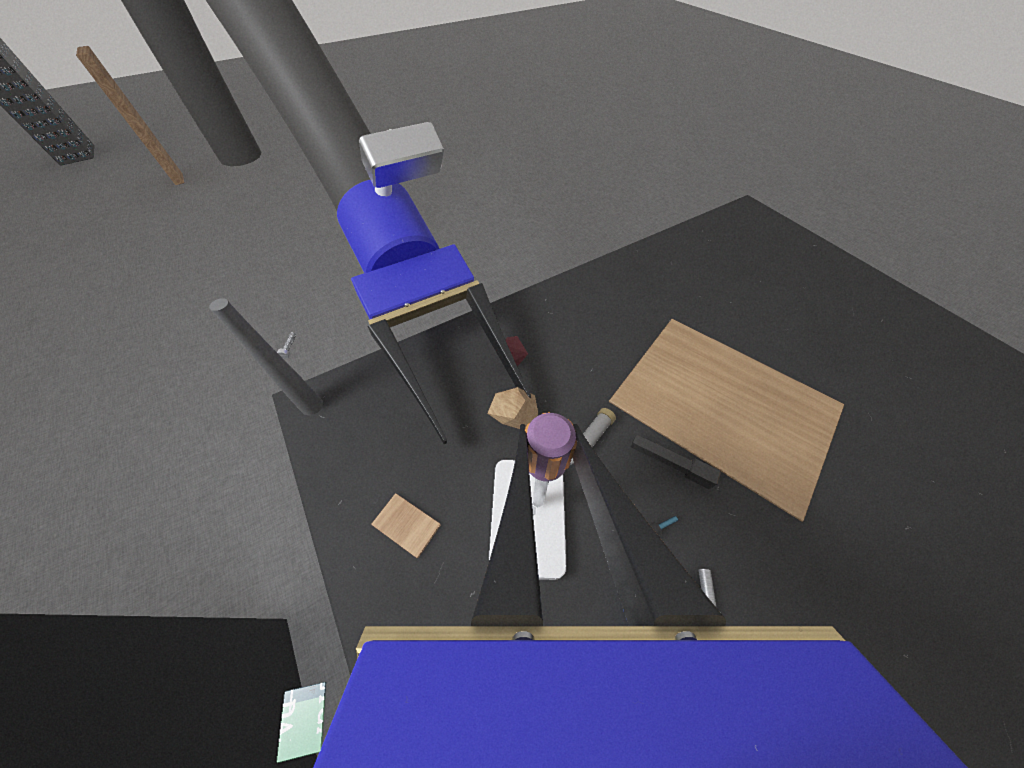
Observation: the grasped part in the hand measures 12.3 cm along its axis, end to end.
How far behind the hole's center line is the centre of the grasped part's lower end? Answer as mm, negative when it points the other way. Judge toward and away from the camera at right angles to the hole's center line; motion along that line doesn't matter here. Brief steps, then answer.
Leading end at (537,502), hole at (530,510)
Gap along the axis ≈ 1.1 mm
Pushed straight in, it lands at (537,502)
Its miss has a component of 9.4 px away from the viewer
Scale that way ≈ 1.32 px/mm
Offset = 9.4 / 1.32 = 7.1 mm
Answer: +7.1

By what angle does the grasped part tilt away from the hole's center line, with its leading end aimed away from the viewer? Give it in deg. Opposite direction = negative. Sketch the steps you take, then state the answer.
If it were straight, the grasped part would be seen about 16° from end-on
It's seen about 16° from end-on
Its top leans 16 - 16 = 0°
Answer: 0

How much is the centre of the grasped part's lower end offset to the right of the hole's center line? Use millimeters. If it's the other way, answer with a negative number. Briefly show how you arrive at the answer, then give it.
Leading end at (537,502), hole at (530,510)
Gap along the axis ≈ 1.1 mm
Pushed straight in, it lands at (537,502)
Its miss has a component of 5.3 px to the right
Scale that way ≈ 1.32 px/mm
Offset = 5.3 / 1.32 = 4.0 mm
Answer: +4.0

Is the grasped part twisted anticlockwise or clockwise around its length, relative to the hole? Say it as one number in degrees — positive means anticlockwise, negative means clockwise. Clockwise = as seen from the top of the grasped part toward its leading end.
+2
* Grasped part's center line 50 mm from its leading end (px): (541,480)
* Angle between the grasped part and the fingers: 49 deg
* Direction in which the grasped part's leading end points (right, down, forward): [0.00, 0.55, 0.84]
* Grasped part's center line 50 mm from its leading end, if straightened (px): (542,480)
